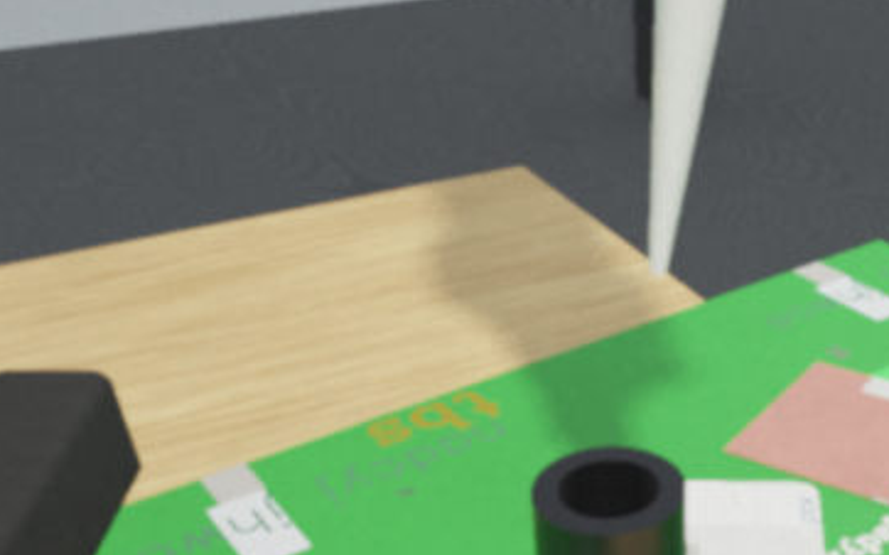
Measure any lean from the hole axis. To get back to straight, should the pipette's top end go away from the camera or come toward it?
Away
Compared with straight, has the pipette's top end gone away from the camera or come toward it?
Toward
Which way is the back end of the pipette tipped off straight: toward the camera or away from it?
The back end is tipped toward the camera.
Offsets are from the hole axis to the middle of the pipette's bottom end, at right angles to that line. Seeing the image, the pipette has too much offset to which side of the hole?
The right
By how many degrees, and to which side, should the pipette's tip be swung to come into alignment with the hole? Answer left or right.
7 degrees, right
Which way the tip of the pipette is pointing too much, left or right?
It points too much to the left.
